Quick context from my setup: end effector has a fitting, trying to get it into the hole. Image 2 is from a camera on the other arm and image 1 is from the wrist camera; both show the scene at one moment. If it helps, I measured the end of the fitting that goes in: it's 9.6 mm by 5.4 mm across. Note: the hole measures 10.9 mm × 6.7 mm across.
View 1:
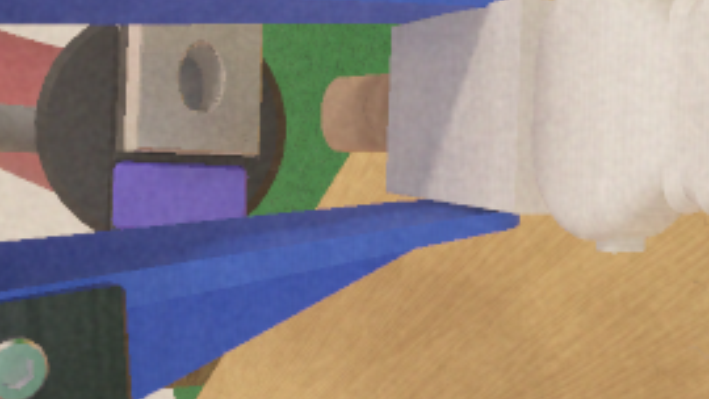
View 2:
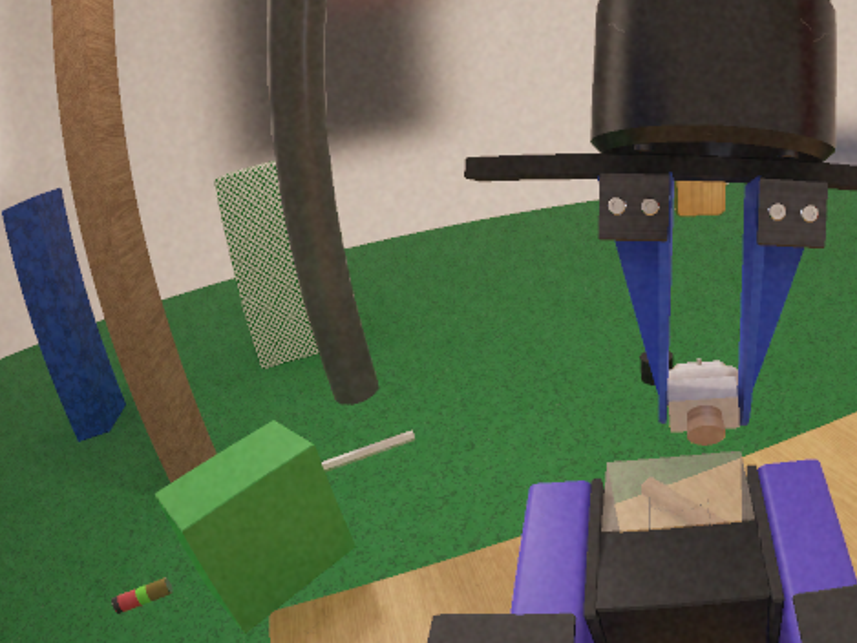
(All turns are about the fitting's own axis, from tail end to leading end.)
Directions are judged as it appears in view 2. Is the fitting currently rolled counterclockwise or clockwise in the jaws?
Counterclockwise
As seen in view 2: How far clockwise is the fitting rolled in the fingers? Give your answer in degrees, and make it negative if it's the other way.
-6
